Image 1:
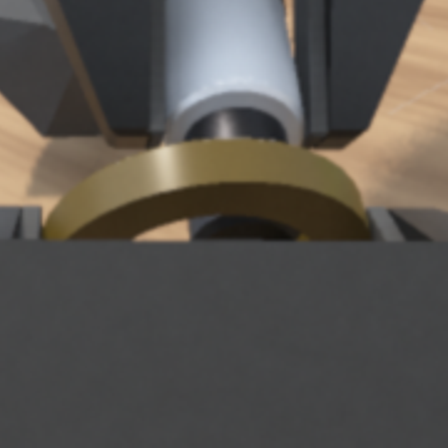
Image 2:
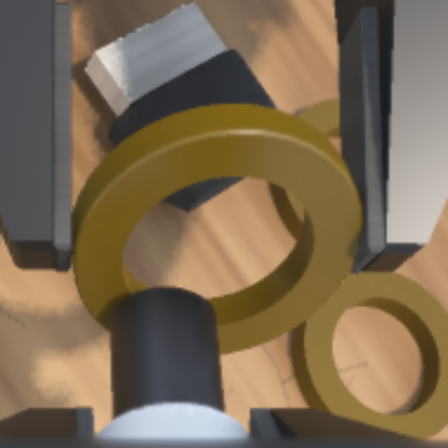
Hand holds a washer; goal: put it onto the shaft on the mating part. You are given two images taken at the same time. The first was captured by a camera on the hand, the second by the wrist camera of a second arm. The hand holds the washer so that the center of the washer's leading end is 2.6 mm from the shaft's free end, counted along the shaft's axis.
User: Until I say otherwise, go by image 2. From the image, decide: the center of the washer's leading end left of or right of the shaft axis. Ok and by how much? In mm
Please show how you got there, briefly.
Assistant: Leading end at (218, 256), shaft at (162, 315)
Gap along the axis ≈ 2.6 mm
Pushed straight on, it lands at (220, 276)
Its miss has a component of 60.7 px right
Scale that way ≈ 9.47 px/mm
Offset = 60.7 / 9.47 = 6.4 mm
So: 6.4 mm right

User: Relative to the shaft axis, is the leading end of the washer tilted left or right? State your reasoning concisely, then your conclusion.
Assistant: Leading end at (218, 256)
10 mm back along its center line: (202, 197)
If it were straight, that would be at (211, 187)
The difference has a component of 9.6 px left
At about 9.13 px/mm, that's 9.6 / 9.13 = 1.1 mm
Its rear end leans asin(1.1 / 10) = 6° that way, so its leading end points right
So: right

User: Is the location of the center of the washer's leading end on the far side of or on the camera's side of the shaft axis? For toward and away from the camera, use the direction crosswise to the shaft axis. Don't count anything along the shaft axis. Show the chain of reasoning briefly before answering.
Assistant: Image 2: leading end at (218, 256), shaft at (162, 315)
Image 1: leading end at (200, 232), shaft at (247, 253)
Let g be the gap along the axis, d the offset away from image 2's camera, and s the offset to the right in image 2
s ≈ 6.4 mm
In image 2 it looks 5.7 mm out along the axis: 0.79 g - 0.62 d + 0.02 s = 5.7
In image 1 it looks -2.5 mm out along the axis: 0.78 g + 0.59 d - 0.2 s = -2.5
Solving: g = 2.7 mm, d = -5.6 mm
So: camera's side

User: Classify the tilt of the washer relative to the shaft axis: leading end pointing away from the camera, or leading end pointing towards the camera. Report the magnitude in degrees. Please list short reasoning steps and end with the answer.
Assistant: Leading end at (218, 256)
10 mm back along its center line: (202, 197)
If it were straight, that would be at (211, 187)
The difference has a component of 8.3 px away from the camera
At about 6.48 px/mm, that's 8.3 / 6.48 = 1.3 mm
Its rear end leans asin(1.3 / 10) = 7° that way, so its leading end points towards the camera
So: 7° towards
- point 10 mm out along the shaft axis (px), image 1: (257, 336)
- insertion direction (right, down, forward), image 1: [0.00, -0.74, 0.67]
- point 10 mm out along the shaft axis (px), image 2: (158, 245)
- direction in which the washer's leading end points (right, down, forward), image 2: [0.10, 0.76, -0.64]
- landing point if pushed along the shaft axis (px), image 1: (198, 211)

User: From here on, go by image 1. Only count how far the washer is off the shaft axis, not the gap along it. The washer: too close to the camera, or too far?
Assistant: Too close
